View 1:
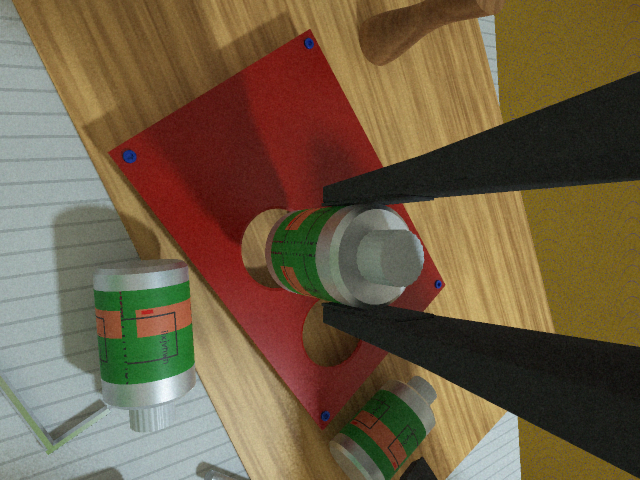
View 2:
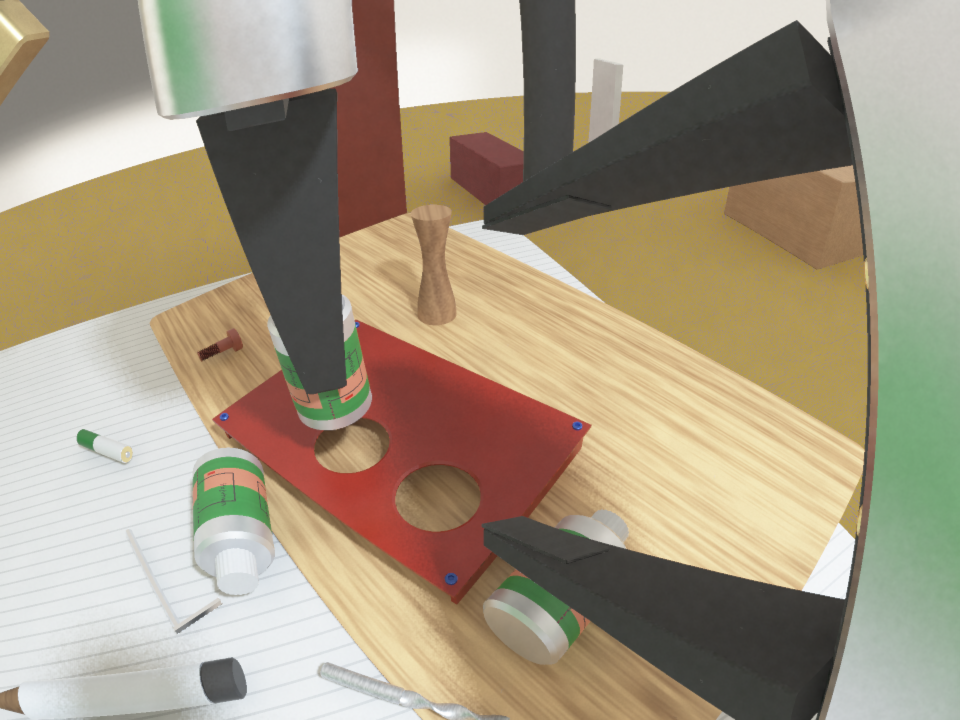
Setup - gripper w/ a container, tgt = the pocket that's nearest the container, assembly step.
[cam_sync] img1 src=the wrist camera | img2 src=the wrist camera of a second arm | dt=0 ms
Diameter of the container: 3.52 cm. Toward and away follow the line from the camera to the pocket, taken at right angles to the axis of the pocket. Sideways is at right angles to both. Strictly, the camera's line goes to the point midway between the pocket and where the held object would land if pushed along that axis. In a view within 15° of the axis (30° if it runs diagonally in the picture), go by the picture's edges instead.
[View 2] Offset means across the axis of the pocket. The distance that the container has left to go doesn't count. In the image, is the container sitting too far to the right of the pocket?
No
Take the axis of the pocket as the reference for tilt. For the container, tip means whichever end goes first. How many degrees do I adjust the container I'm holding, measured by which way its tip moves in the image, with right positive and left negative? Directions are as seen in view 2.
-3°
